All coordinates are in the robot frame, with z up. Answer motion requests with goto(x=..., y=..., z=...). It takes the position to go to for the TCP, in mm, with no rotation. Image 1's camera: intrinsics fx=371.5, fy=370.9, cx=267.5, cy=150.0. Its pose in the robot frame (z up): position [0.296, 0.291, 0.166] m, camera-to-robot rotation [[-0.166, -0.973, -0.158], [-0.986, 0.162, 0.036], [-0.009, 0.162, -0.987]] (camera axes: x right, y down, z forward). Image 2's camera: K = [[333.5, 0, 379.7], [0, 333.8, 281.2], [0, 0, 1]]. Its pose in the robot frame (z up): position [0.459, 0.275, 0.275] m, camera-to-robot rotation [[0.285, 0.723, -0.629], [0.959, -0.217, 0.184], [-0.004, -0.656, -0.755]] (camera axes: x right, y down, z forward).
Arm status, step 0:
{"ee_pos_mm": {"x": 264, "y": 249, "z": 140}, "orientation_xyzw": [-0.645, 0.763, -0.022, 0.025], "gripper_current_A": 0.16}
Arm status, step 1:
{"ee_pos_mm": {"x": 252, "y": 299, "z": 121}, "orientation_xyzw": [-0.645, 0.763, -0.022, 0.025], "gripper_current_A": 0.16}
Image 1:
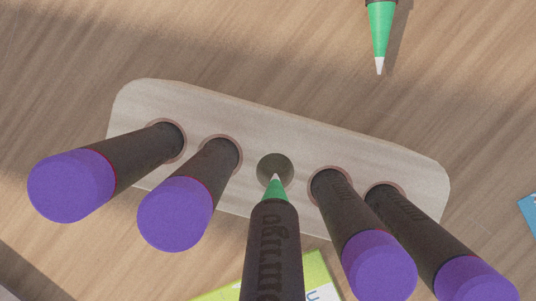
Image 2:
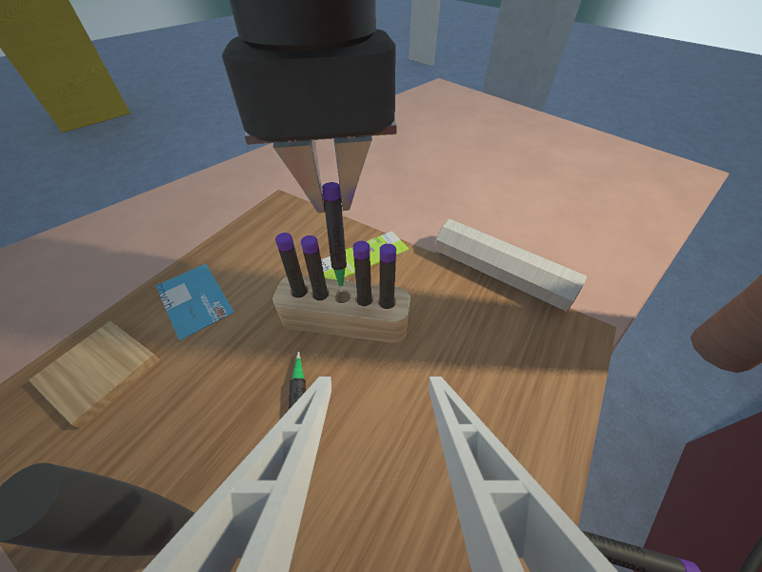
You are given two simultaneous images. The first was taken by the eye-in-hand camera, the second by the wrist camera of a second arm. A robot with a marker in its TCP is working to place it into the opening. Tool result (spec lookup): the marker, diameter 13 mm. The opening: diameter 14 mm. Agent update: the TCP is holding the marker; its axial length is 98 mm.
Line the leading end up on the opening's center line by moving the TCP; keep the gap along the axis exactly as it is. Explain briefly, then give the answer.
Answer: Now at {"x": 252, "y": 299, "z": 121}
Move by {"x": -1, "y": 0, "z": 0}
x: 252 - 1 = 251
y: 299 + 0 = 299
z: 121 + 0 = 121
Answer: goto(x=251, y=299, z=121)

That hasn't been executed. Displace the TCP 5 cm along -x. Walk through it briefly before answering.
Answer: Now at {"x": 252, "y": 299, "z": 121}
Move by {"x": -50, "y": 0, "z": 0}
x: 252 - 50 = 202
y: 299 + 0 = 299
z: 121 + 0 = 121
Answer: goto(x=202, y=299, z=121)

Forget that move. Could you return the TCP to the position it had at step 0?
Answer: goto(x=264, y=249, z=140)

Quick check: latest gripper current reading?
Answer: 0.16 A
